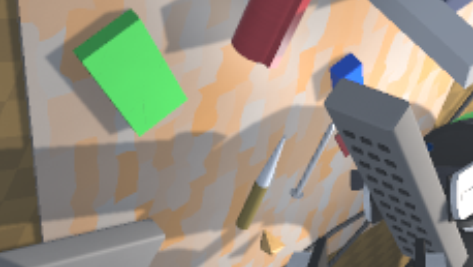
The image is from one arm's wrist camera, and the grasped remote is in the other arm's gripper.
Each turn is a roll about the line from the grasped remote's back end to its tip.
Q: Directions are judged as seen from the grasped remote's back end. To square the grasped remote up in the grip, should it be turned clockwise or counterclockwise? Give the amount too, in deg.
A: Clockwise, 26°

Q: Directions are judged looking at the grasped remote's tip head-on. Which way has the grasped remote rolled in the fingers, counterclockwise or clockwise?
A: Clockwise

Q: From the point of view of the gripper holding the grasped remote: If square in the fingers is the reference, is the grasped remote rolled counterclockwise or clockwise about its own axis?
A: Counterclockwise
